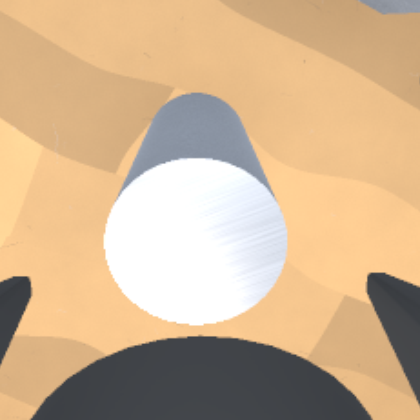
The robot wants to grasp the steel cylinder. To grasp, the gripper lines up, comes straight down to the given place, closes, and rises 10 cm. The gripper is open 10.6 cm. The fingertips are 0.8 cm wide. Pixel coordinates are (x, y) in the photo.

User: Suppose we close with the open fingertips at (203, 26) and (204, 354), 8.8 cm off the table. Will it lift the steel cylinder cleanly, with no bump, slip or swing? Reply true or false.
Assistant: true
